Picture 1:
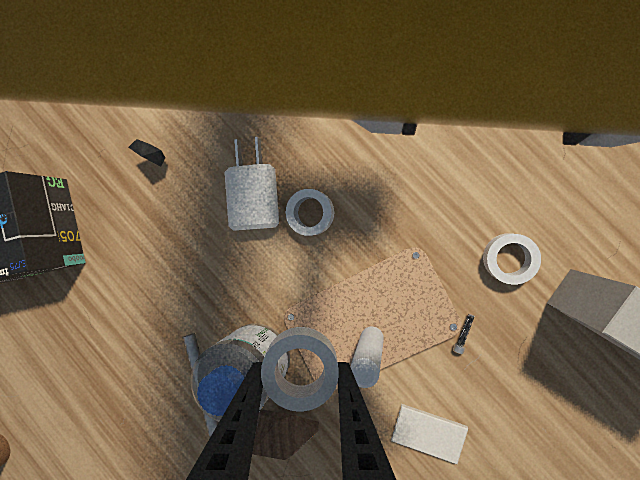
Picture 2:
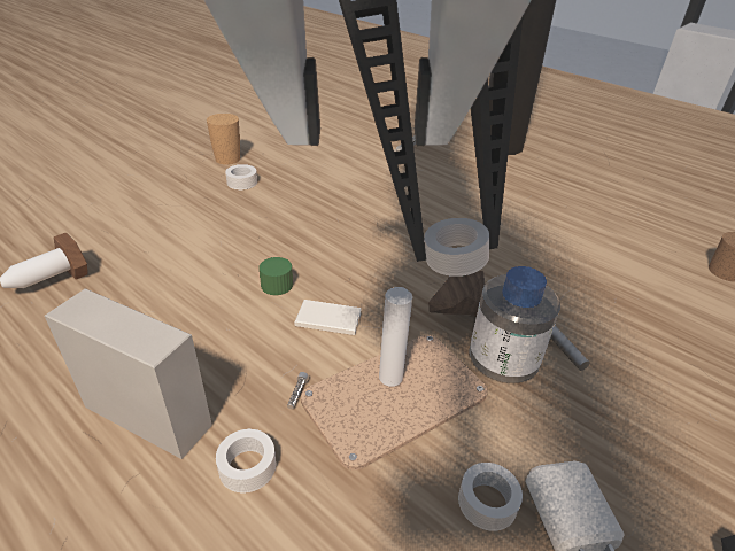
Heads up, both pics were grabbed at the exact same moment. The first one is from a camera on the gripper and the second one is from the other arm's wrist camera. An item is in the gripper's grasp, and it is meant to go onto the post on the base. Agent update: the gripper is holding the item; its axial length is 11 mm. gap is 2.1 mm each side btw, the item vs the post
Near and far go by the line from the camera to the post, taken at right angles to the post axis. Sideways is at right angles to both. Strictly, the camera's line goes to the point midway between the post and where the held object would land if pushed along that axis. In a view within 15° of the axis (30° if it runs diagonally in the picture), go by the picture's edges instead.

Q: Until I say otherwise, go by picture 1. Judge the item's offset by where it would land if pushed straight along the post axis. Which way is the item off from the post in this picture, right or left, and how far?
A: Left, 25.0 mm
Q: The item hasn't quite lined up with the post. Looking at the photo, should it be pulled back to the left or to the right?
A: It should be pulled back to the right.
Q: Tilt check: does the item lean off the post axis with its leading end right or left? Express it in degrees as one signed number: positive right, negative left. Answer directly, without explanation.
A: -9.6
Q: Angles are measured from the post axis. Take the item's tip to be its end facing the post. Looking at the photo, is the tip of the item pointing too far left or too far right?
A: It's pointing too far left.
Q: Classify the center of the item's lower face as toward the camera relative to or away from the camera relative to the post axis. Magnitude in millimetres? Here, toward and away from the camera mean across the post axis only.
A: Toward, 5.1 mm
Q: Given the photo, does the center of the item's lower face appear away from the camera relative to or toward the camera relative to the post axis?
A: Toward
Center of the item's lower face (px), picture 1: (301, 362)
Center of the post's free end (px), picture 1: (363, 374)
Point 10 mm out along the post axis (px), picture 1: (362, 382)
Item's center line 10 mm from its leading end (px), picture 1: (299, 371)
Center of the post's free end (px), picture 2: (399, 292)
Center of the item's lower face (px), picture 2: (457, 257)
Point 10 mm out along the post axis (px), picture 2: (400, 276)
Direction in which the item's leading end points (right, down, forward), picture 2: [0.14, 0.77, 0.62]
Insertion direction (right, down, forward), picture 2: [-0.04, 0.79, 0.61]
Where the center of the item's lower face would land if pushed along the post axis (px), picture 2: (447, 311)
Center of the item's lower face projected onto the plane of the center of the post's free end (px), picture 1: (316, 340)
